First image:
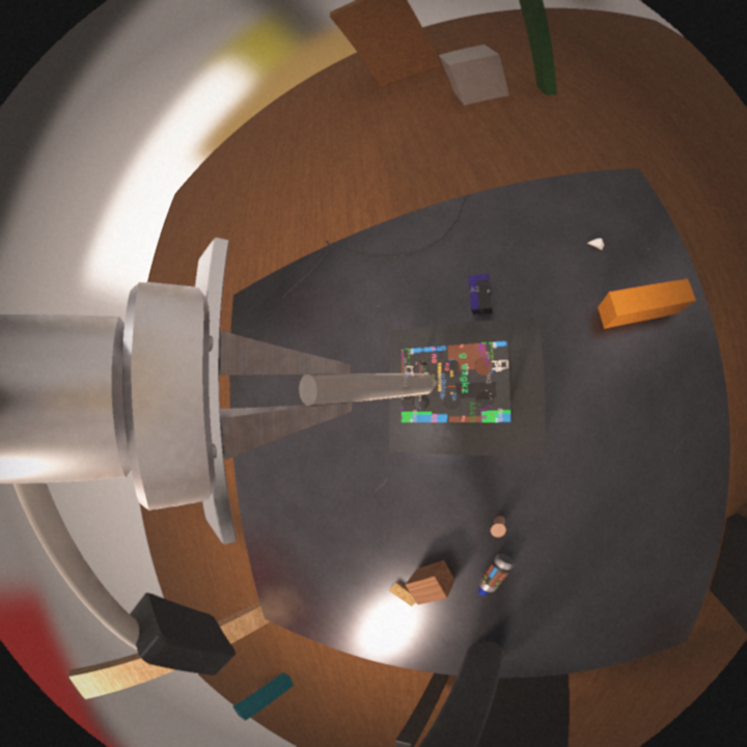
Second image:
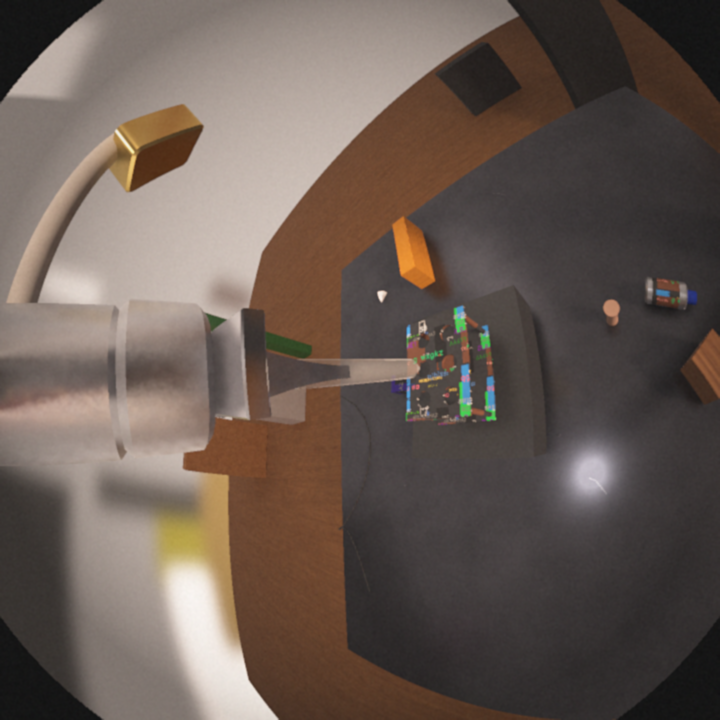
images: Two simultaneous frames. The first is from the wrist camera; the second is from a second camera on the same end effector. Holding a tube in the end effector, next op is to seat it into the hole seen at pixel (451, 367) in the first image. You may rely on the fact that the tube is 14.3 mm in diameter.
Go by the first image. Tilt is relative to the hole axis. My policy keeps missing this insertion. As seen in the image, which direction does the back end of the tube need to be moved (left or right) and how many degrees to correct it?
Right, 16 degrees
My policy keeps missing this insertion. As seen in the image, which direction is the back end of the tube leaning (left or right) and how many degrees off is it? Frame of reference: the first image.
Left, 16 degrees
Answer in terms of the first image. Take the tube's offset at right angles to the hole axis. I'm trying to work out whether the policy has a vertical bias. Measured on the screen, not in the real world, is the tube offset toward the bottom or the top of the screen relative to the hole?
Bottom
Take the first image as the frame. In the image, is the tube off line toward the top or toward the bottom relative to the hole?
Toward the bottom
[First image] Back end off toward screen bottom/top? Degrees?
Toward screen bottom, 6°
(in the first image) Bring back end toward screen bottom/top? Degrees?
Toward screen top, 6°
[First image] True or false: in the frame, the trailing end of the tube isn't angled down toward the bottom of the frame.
False
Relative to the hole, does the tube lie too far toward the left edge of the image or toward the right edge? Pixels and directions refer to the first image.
It lies too far toward the left edge.
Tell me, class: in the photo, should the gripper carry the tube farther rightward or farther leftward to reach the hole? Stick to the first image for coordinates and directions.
It should carry it farther rightward.
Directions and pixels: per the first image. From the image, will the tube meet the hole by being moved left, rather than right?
No
